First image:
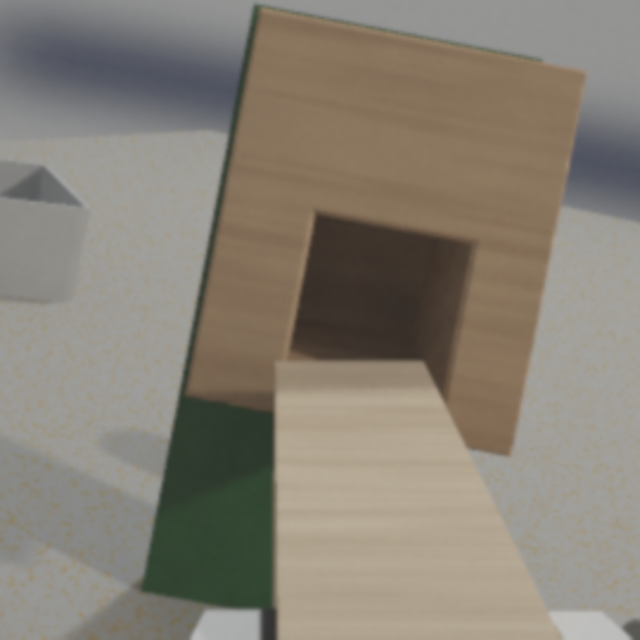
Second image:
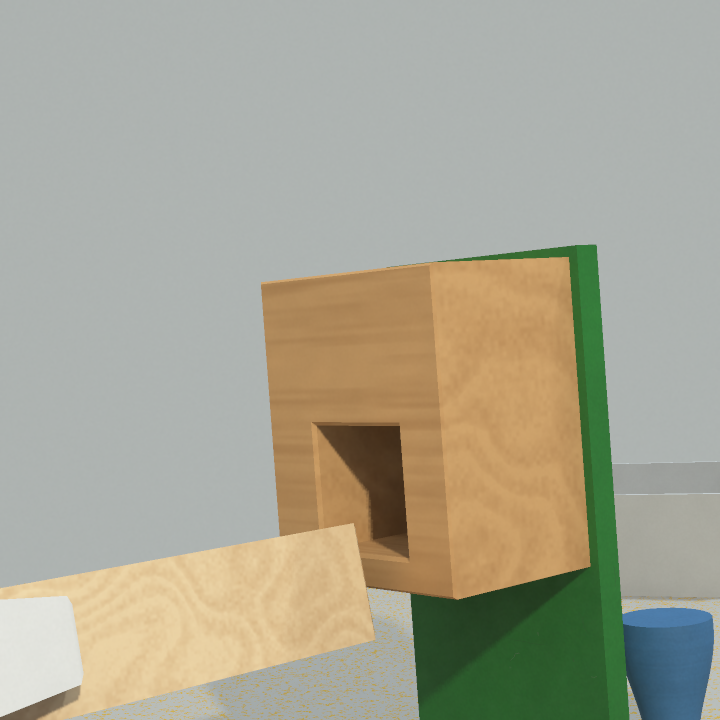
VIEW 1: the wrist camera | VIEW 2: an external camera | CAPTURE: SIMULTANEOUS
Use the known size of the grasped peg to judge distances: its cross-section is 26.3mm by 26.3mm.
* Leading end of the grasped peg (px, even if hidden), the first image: (348, 432)
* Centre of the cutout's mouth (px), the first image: (378, 308)
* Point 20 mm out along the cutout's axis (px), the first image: (390, 336)
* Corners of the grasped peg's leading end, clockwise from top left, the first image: (282, 365), (415, 366), (414, 499), (280, 498)
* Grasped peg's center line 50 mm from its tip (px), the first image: (375, 568)
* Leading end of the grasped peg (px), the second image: (332, 585)
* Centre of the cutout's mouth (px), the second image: (358, 490)
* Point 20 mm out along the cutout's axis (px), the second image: (291, 501)
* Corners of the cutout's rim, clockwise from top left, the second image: (313, 425), (397, 426), (406, 558), (322, 549)
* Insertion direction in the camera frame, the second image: [0.76, -0.07, 0.65]
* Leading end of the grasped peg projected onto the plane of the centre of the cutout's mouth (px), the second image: (359, 579)
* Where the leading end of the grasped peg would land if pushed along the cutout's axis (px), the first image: (345, 417)
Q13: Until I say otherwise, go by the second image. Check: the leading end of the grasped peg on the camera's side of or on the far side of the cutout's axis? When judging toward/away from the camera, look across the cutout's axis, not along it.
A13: Far side
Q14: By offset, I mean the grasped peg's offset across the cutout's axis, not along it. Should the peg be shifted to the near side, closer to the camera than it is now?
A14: Yes
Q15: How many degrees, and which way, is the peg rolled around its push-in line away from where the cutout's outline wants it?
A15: 10° counterclockwise.
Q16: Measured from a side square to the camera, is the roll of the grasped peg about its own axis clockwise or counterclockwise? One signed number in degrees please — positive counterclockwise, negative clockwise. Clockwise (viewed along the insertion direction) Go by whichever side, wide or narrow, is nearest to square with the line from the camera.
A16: -2
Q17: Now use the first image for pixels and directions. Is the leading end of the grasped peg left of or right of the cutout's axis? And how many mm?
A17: Left, 11.6 mm
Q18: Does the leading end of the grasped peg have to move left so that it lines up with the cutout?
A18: No
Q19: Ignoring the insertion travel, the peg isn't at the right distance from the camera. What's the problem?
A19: It's too far from the camera.
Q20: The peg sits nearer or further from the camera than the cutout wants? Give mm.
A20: Further, 17.9 mm.
